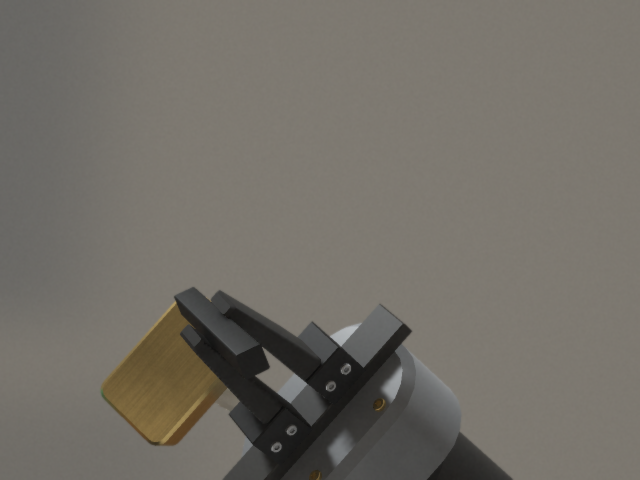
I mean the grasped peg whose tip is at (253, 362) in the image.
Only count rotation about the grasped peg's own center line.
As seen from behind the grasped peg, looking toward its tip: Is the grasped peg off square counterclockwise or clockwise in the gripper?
counterclockwise
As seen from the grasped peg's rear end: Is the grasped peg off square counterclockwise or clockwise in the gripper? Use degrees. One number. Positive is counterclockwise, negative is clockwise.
26
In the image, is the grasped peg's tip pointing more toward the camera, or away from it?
toward
